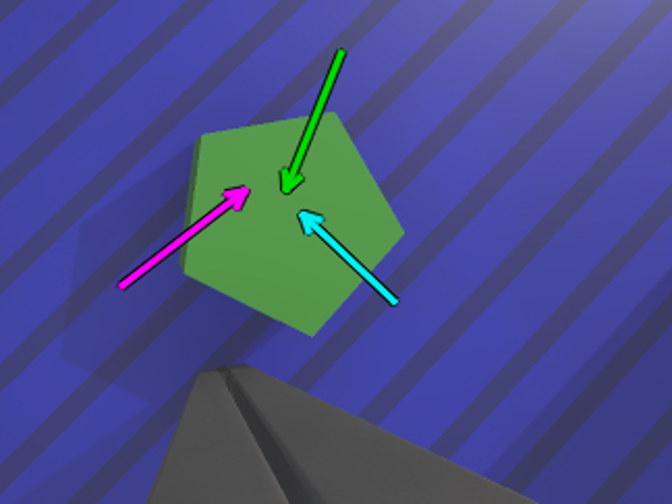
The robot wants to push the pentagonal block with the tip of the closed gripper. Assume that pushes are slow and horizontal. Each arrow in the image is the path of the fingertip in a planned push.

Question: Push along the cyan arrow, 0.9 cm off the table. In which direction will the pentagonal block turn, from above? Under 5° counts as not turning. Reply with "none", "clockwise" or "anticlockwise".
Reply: anticlockwise
